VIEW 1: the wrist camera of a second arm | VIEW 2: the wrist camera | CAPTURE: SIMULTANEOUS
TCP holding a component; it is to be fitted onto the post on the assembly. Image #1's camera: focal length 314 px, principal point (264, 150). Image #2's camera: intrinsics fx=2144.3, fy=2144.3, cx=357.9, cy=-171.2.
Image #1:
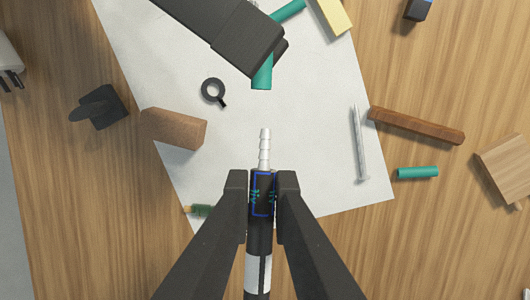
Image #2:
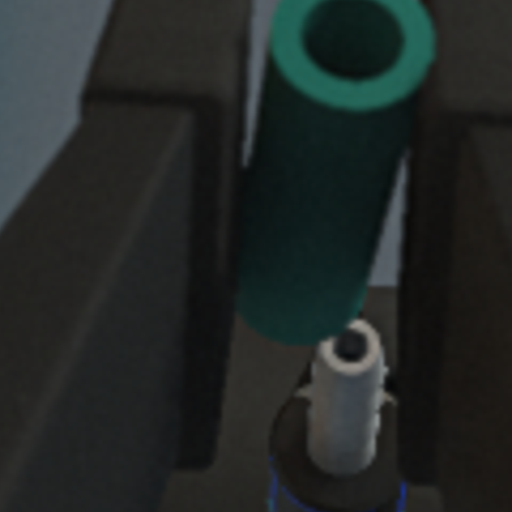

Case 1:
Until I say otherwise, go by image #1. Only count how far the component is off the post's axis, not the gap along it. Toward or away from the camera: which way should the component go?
Toward the camera

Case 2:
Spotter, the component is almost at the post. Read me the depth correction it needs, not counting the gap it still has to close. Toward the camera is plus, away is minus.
+5.4 mm

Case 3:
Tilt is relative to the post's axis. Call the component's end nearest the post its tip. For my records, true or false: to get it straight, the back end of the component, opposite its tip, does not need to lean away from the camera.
False

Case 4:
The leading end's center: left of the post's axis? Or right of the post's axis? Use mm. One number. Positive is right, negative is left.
-3.5

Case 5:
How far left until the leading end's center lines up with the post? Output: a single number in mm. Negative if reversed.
-3.5
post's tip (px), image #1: (266, 128)
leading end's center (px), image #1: (261, 89)
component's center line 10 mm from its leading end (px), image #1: (261, 69)
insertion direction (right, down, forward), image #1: [-0.06, 1.00, 0.07]
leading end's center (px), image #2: (296, 283)
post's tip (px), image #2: (350, 345)
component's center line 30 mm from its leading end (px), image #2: (344, 73)
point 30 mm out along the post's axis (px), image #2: (367, 164)
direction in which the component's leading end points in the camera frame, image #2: [-0.12, 0.62, 0.77]
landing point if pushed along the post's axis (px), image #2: (291, 391)
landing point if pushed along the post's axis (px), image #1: (258, 128)

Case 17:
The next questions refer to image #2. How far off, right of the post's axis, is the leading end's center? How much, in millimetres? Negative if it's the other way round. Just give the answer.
-4.6
